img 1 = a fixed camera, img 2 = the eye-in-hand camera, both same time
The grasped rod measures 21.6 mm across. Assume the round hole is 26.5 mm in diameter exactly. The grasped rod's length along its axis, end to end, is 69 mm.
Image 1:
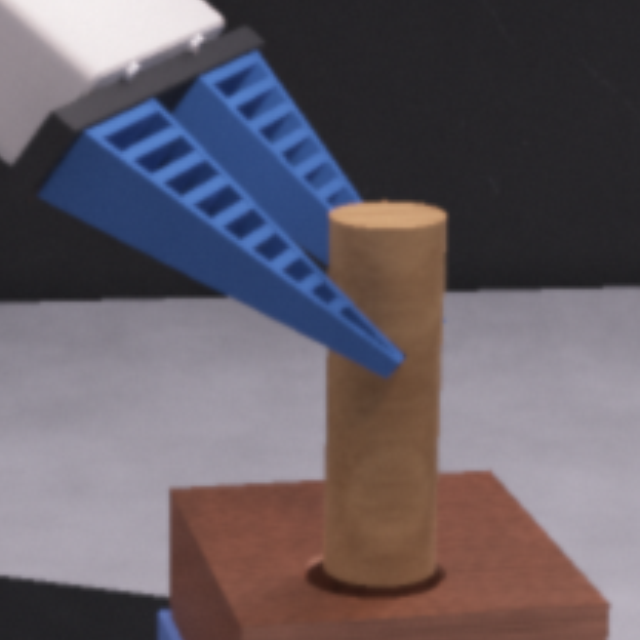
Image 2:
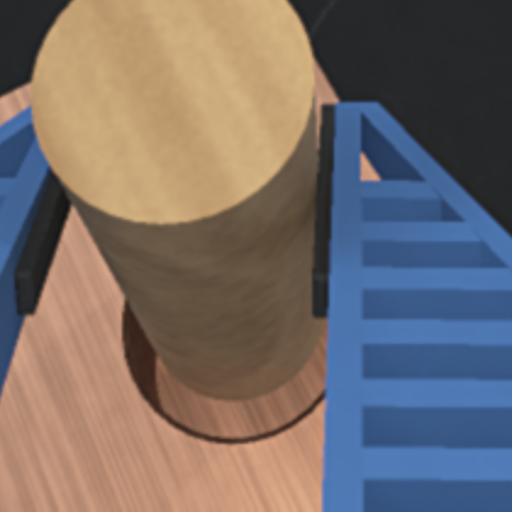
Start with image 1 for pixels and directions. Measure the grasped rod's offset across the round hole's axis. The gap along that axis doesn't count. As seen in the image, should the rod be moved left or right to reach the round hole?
Left
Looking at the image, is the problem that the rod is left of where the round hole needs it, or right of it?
It's right of it.
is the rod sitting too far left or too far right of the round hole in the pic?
too far right
